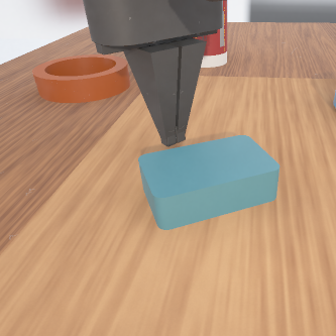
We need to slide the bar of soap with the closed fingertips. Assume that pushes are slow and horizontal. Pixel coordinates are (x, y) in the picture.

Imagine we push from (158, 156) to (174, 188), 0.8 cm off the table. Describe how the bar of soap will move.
It slides, and turns counterclockwise by about 30° (seen from above).
